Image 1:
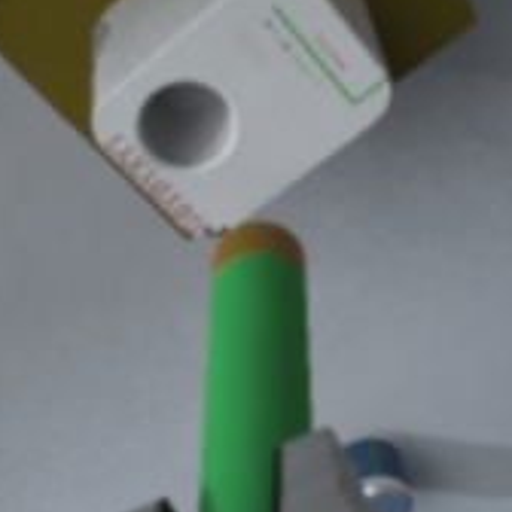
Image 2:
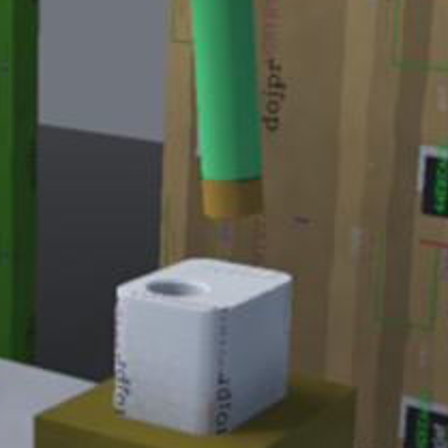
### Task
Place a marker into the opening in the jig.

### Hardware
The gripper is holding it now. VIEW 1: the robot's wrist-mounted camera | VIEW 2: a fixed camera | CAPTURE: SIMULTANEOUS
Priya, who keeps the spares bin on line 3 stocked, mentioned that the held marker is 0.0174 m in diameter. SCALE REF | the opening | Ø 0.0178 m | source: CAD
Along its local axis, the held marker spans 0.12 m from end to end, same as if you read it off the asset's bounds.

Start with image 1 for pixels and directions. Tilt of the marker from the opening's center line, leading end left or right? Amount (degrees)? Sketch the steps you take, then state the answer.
Leading end at (258, 260)
50 mm back along its center line: (257, 423)
If it were straight, that would be at (286, 432)
The difference has a component of 27.1 px left
At about 6.27 px/mm, that's 27.1 / 6.27 = 4.3 mm
Its back end leans asin(4.3 / 50) = 5° that way, so its leading end points right
So: right, 5°
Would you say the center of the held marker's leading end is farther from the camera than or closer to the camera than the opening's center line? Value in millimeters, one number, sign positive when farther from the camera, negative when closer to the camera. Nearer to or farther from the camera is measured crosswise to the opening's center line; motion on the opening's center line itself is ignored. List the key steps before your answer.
Image 1: leading end at (258, 260), opening at (187, 128)
Image 2: leading end at (234, 214), opening at (177, 287)
Let g be the gap along the axis, d the offset away from image 1's camera, and s the offset to the right in image 1
s ≈ 10.2 mm
In image 1 it looks 24.8 mm out along the axis: 0.47 g + 0.88 d - 0.04 s = 24.8
In image 2 it looks 21.7 mm out along the axis: 0.96 g - 0.24 d + 0.12 s = 21.7
Solving: g = 25.1 mm, d = 15.2 mm
So: +15.2
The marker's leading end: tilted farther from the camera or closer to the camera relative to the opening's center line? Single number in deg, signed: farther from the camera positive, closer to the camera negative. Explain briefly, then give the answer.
If it were straight, the marker would be seen about 33° from end-on
It's seen about 31° from end-on
Its back end leans 33 - 31 = 2° closer to the camera, so its leading end points farther from the camera
So: +2
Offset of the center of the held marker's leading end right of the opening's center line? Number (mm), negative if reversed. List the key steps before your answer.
Leading end at (258, 260), opening at (187, 128)
Gap along the axis ≈ 25.2 mm
Pushed straight in, it lands at (247, 190)
Its miss has a component of 52.2 px right
Scale that way ≈ 5.11 px/mm
Offset = 52.2 / 5.11 = 10.2 mm
So: +10.2
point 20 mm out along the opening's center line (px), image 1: (192, 181)
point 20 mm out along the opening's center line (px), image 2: (179, 222)
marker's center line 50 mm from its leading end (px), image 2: (224, 41)
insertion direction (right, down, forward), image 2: [-0.04, 0.97, 0.23]
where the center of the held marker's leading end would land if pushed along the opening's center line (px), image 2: (231, 297)
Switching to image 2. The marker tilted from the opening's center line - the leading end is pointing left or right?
right
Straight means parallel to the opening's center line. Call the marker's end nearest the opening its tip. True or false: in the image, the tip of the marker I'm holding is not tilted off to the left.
True
